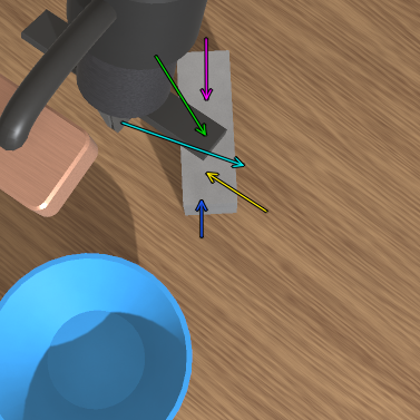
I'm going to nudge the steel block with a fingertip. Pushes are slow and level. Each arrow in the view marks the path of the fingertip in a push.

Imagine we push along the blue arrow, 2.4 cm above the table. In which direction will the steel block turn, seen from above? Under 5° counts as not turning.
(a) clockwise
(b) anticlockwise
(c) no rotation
c
